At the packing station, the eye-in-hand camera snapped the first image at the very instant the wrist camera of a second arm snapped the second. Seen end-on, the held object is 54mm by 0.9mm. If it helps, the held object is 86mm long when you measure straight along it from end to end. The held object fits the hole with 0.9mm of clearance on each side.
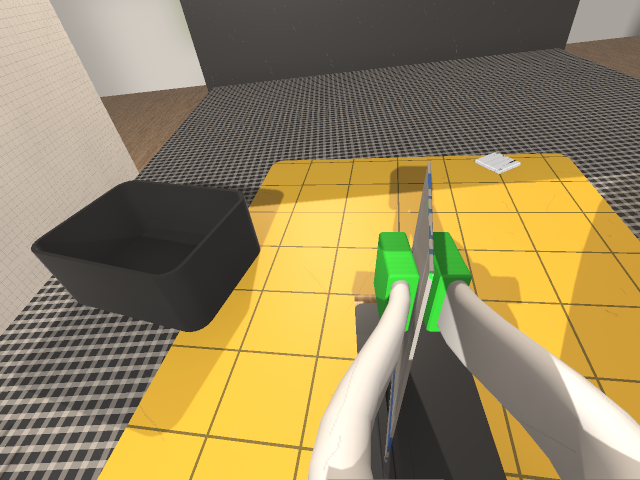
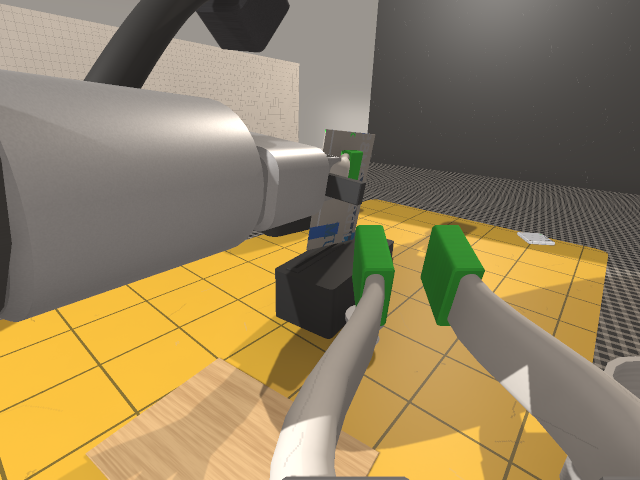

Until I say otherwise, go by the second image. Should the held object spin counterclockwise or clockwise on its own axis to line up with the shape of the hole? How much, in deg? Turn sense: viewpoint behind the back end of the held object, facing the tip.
Counterclockwise, 12 deg
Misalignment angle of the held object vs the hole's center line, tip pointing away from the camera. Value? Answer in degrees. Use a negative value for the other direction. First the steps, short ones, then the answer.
If it were straight, the held object would be seen about 68° from end-on
It's seen about 69° from end-on
Its back end leans 69 - 68 = 1° away from the camera, so its tip points toward the camera
Final answer: -1
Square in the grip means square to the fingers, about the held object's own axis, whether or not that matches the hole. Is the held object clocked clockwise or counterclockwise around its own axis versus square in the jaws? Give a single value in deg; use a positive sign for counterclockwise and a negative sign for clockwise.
-13
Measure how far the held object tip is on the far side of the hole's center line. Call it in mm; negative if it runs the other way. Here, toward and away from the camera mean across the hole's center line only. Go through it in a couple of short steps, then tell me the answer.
The second image: tip at [331, 244], hole at [317, 254]
The first image: tip at [391, 390], hole at [394, 440]
Let g be the gap along the axis, d the offset away from the second image's camera, and s the offset to the right in the second image
s ≈ 10.3 mm
In the second image it looks 8.3 mm out along the axis: 0.91 g + 0.41 d - 0.01 s = 8.3
In the first image it looks -2.5 mm across the axis (right is positive): -0.69 d + 0.73 s = -2.5
Solving: g = 2.7 mm, d = 14.5 mm
Final answer: +14.5
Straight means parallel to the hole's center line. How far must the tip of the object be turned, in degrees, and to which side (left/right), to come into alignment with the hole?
7 degrees, right
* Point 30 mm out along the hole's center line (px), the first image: [397, 404]
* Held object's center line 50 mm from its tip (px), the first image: [409, 303]
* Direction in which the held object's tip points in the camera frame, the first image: [0.00, 0.80, 0.59]
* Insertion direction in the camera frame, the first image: [0.10, 0.76, 0.65]
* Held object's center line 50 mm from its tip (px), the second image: [343, 182]
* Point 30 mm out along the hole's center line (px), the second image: [319, 216]
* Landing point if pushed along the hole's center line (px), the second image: [331, 247]
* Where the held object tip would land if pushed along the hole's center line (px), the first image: [391, 393]
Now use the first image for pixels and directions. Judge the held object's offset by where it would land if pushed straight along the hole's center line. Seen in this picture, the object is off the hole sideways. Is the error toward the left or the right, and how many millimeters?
Toward the left, 2.1 mm
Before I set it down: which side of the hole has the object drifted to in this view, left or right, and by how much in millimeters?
Left, 2.1 millimeters
